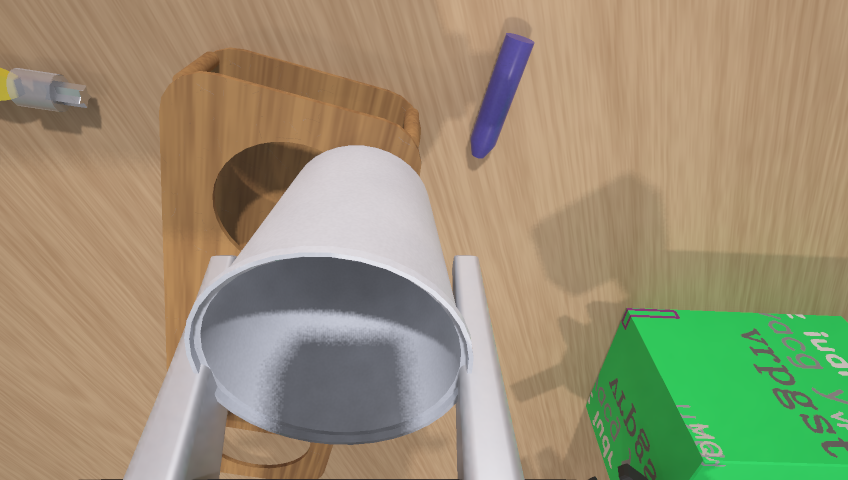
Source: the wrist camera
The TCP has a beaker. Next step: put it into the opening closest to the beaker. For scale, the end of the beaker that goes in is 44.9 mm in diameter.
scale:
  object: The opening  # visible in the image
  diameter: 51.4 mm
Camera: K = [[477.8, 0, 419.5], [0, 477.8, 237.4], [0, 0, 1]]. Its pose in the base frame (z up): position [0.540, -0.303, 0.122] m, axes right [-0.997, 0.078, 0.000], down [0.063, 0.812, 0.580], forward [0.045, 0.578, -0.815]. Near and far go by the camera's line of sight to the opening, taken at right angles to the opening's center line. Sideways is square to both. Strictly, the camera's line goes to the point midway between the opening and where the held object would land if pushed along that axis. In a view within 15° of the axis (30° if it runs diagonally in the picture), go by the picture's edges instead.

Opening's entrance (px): (292, 214)
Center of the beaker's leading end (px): (361, 209)
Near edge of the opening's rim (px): (309, 146)
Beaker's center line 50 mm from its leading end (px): (340, 319)
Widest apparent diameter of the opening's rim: 161 px
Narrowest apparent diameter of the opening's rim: 127 px
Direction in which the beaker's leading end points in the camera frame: [0.00, -0.58, 0.81]
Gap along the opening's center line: 0.5 mm
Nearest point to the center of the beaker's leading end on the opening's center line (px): (292, 214)
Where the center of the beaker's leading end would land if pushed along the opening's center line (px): (361, 208)

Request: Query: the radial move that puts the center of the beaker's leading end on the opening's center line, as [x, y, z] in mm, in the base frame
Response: [22.8, 0.5, 0.0]

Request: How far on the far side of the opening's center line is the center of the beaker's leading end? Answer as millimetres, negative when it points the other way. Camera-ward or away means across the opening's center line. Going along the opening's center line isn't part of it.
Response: -9.9

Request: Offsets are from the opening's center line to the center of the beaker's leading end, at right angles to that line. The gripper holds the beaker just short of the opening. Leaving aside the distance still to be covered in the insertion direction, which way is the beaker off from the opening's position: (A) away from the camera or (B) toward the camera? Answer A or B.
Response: B

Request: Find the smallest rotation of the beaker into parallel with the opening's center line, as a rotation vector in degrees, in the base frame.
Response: [0, 0, 0]

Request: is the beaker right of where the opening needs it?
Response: yes

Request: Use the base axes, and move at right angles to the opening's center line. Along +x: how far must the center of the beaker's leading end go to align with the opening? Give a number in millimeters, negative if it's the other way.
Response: 22.8
